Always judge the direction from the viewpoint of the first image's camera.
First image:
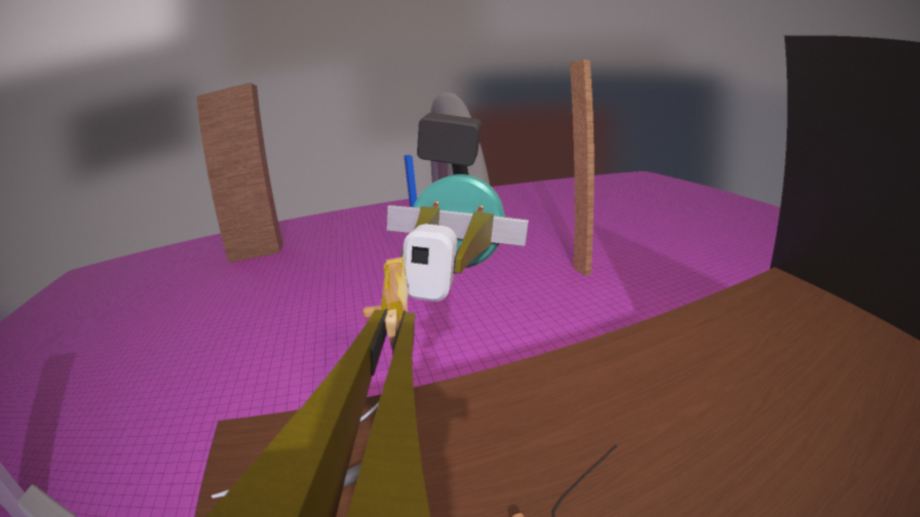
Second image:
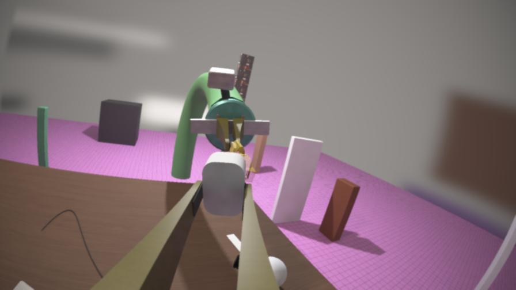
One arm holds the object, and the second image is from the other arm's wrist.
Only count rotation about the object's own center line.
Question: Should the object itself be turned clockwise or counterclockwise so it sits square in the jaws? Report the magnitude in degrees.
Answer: clockwise, 12°
